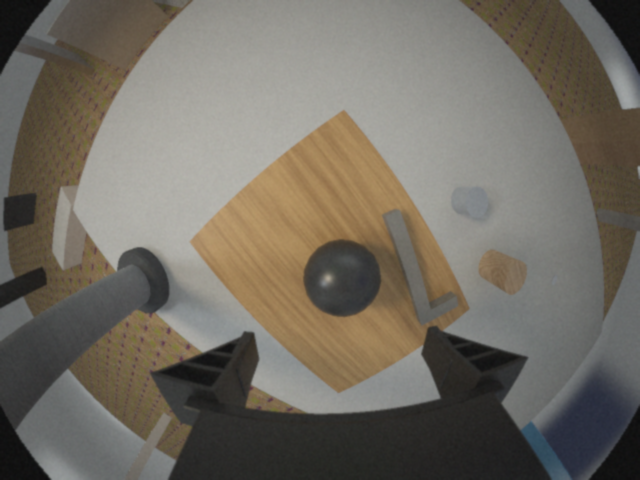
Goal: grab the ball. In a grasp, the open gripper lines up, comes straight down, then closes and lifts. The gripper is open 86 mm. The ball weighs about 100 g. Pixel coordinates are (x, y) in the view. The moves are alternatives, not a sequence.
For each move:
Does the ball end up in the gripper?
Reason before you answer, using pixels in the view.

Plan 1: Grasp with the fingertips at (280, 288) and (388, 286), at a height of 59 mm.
Way in: clear.
The fingers overlap it by 10 mm from their tips.
They meet a corner or a slope.
That's too steep for friction to hold.
Answer: No.

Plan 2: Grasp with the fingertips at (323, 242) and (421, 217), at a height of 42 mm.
Way in: a finger hits the ball at (326, 256).
Answer: No.
